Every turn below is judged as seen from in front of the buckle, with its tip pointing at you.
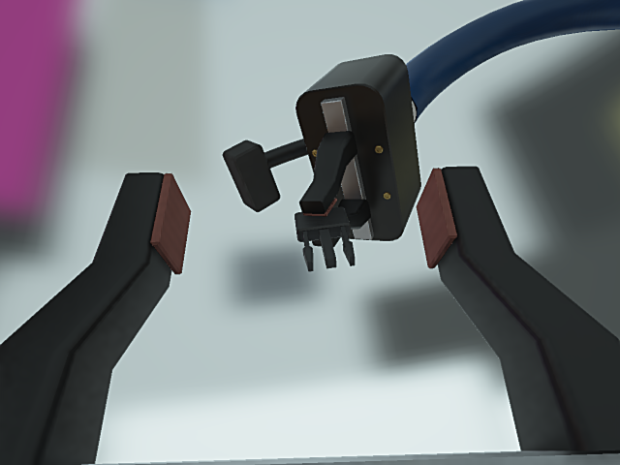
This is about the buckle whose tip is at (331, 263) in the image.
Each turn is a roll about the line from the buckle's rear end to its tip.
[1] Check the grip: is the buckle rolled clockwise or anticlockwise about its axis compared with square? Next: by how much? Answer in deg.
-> clockwise, 10°
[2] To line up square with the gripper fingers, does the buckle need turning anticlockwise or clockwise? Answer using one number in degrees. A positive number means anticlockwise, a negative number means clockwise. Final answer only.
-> 10
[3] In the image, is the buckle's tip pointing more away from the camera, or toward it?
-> toward
